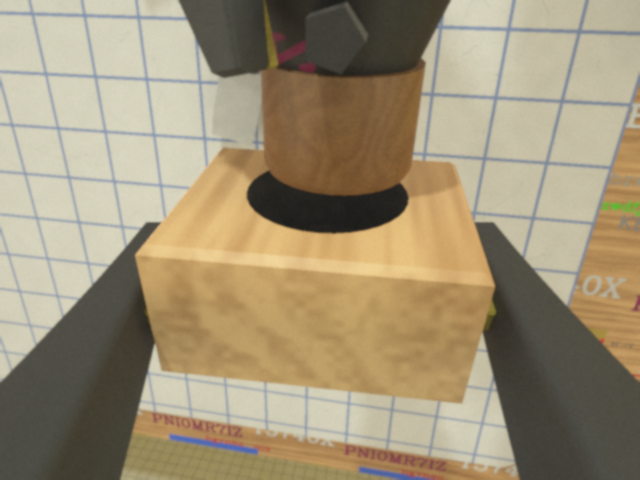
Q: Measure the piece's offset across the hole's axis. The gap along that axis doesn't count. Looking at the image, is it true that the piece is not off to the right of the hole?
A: No
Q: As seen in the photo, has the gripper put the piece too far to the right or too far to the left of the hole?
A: It has put it too far to the right.
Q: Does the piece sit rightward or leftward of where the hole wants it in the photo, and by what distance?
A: Rightward, 1.8 mm
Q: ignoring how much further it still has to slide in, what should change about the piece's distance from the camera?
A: make it closer
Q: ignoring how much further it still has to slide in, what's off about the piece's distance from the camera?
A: it's too far
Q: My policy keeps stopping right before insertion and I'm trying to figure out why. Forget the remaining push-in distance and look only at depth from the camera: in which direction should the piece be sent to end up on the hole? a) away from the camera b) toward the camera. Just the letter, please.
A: b
